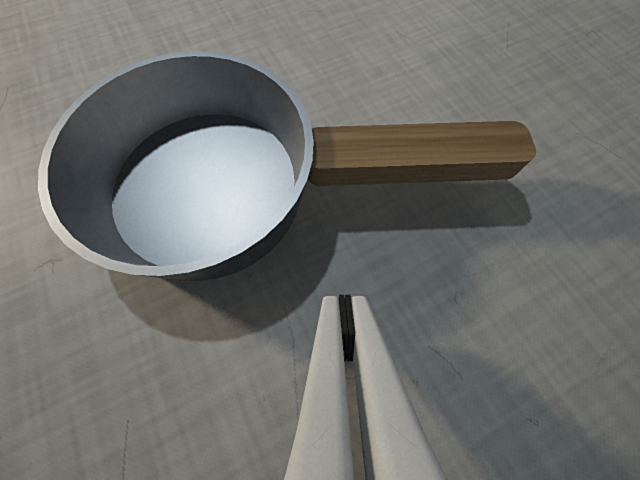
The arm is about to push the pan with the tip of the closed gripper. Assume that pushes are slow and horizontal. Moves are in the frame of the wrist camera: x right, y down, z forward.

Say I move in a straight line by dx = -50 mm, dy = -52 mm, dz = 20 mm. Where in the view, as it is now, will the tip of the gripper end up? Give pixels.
(232, 186)

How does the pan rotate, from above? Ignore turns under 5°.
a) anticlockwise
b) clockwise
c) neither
c

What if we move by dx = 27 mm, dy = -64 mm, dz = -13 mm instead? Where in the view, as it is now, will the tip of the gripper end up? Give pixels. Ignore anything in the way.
(424, 134)

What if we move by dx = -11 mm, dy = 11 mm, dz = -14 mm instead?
(315, 349)
